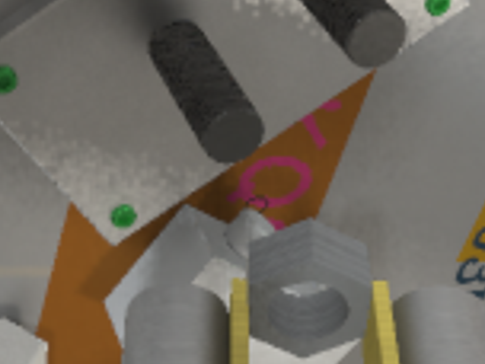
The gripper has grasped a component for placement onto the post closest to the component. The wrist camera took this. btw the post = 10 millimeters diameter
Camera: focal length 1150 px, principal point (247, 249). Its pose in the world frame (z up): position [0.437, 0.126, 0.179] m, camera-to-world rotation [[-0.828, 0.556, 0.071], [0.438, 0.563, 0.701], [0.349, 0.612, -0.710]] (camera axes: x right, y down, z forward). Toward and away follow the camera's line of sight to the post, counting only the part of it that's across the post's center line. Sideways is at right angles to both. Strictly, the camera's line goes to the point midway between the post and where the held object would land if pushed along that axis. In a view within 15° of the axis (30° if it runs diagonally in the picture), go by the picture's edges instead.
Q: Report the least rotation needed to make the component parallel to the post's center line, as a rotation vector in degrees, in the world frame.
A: [-7, -18, 0]
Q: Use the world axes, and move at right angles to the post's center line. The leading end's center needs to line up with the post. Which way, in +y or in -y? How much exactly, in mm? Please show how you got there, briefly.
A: Move right ≈ 1.3 mm, along [-1.00, 0.05, 0.00]
Move away from the camera ≈ -5.6 mm, along [0.05, 1.00, 0.00]
y: 1.3 × 0.05 + -5.6 × 1.0 = -5.5 mm
Final answer: 5.5 mm -y
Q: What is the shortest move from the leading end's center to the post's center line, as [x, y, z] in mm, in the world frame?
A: [-1.6, -5.5, 0.0]
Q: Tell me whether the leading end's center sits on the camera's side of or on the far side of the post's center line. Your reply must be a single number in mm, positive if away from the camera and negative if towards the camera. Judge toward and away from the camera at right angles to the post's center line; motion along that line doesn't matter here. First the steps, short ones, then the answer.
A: Leading end at (304, 267), post at (234, 137)
Gap along the axis ≈ 24.5 mm
Pushed straight on, it lands at (242, 166)
Its miss has a component of 28.4 px away from the camera
Scale that way ≈ 5.08 px/mm
Offset = 28.4 / 5.08 = 5.6 mm
Final answer: 5.6
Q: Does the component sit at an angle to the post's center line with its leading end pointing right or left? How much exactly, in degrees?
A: 19° right
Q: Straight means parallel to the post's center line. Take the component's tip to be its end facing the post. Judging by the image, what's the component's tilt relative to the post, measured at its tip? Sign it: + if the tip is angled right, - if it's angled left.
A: 19°
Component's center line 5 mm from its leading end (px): (306, 293)
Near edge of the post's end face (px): (221, 116)
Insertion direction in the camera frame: [-0.35, -0.61, 0.71]
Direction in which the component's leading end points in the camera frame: [-0.01, -0.68, 0.73]
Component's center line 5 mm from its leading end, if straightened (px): (319, 290)
